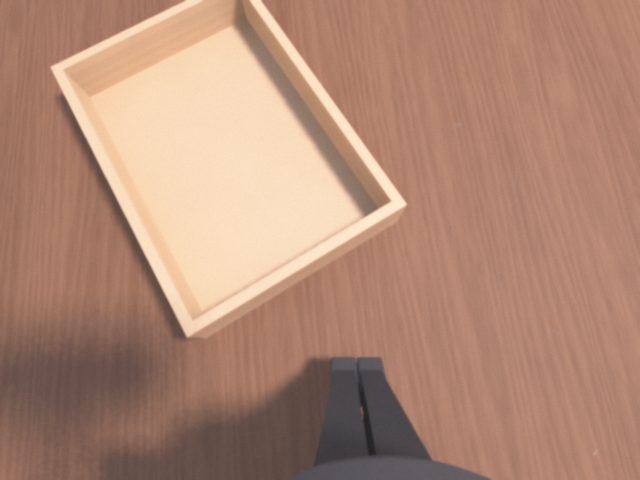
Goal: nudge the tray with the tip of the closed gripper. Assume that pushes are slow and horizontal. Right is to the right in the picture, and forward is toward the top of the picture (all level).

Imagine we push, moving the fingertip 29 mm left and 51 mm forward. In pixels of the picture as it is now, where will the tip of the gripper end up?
(277, 227)

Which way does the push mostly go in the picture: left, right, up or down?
up

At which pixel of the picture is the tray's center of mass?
(227, 150)

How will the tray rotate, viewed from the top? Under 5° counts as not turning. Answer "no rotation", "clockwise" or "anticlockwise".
no rotation

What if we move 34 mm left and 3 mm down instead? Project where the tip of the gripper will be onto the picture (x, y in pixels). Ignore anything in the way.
(261, 364)

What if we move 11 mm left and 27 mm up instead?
(324, 369)
